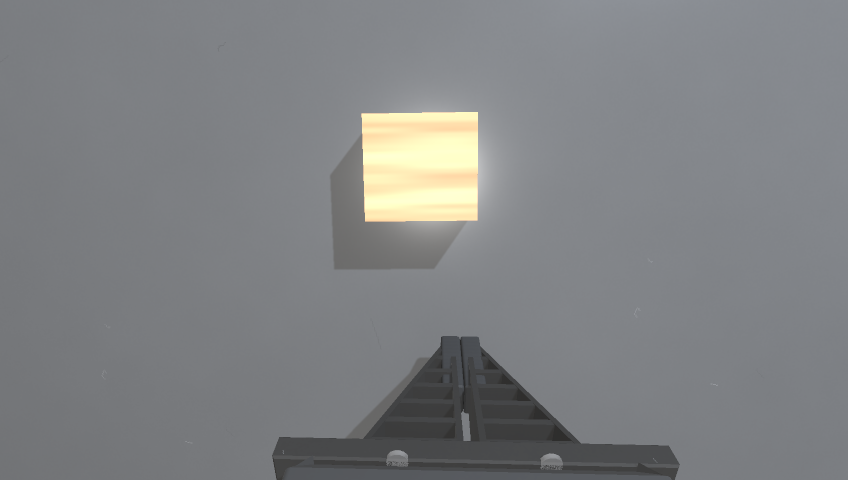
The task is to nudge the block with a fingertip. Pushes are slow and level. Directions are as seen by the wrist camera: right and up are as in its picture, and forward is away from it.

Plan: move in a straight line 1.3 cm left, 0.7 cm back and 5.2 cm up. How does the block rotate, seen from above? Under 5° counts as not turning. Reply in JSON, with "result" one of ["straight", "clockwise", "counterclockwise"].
{"result": "straight"}
